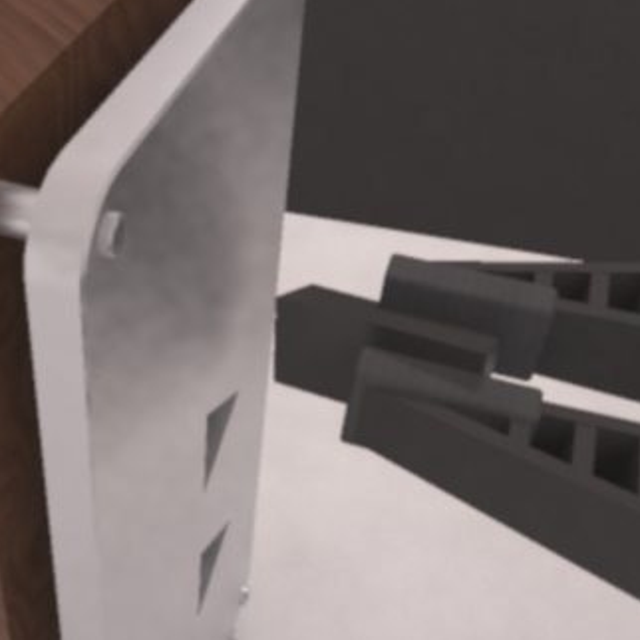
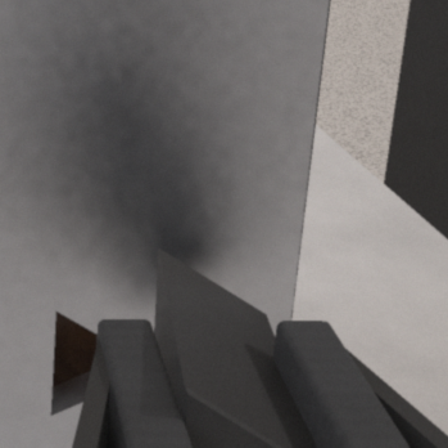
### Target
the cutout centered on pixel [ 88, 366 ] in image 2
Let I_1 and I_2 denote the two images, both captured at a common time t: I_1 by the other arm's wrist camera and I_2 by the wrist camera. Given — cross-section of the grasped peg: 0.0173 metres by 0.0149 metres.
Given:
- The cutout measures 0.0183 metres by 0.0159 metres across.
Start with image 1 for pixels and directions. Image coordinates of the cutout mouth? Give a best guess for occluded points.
(217, 433)
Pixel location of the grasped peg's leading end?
(286, 320)
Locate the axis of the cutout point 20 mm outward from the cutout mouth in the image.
(343, 471)
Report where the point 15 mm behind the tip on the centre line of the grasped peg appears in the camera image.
(381, 347)
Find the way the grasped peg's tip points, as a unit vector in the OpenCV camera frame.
[-0.87, -0.27, 0.41]
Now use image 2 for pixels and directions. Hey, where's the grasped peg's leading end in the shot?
(191, 306)
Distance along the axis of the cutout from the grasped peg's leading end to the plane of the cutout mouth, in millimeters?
5.9 mm
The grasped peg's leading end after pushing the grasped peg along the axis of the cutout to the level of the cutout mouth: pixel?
(183, 282)
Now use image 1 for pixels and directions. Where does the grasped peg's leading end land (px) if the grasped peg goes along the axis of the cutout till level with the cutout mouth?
(249, 310)
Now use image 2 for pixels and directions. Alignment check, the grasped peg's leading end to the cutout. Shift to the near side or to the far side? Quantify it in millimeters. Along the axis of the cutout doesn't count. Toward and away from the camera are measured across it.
10.8 mm to the far side
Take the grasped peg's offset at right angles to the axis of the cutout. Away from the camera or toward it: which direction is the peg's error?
Toward the camera.
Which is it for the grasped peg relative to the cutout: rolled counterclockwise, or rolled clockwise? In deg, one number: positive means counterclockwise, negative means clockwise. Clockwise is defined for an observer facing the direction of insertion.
1
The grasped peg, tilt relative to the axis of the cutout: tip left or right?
Right
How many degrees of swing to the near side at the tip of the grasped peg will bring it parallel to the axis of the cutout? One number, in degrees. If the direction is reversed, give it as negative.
4
